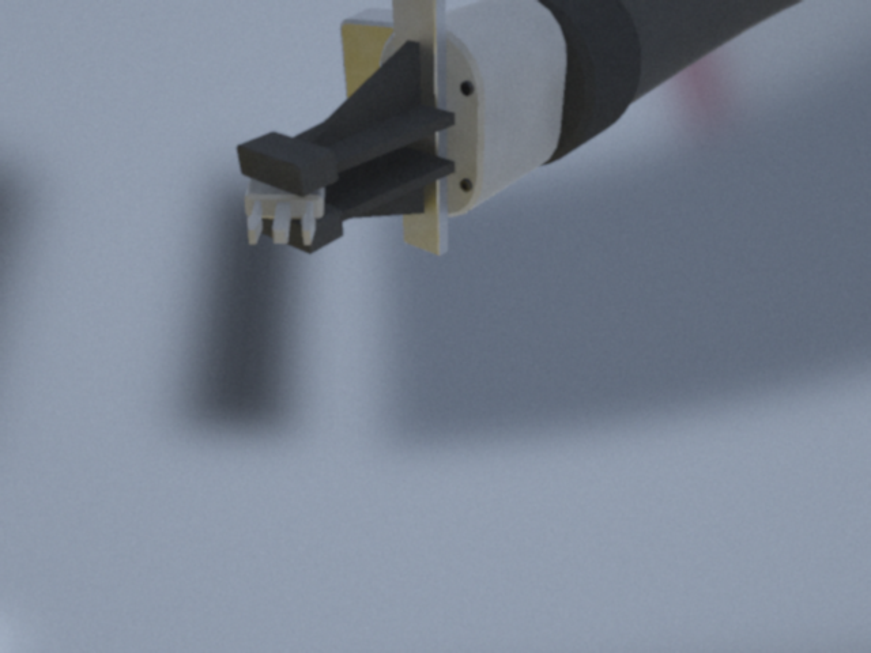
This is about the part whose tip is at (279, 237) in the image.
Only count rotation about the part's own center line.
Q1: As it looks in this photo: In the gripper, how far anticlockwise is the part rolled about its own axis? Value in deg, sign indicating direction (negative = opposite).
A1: -5
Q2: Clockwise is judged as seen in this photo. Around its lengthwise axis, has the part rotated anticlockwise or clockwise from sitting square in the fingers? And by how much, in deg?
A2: Clockwise, 5 deg
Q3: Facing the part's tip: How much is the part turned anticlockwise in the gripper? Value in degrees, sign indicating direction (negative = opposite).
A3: -5
